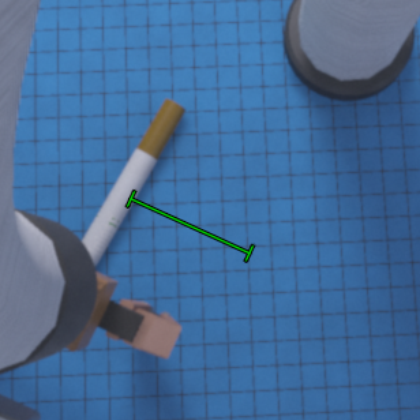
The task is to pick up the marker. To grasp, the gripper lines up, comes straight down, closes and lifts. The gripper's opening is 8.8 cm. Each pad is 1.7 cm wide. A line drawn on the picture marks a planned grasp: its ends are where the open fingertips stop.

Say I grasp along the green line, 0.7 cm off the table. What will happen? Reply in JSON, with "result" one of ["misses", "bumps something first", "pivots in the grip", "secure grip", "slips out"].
{"result": "bumps something first"}
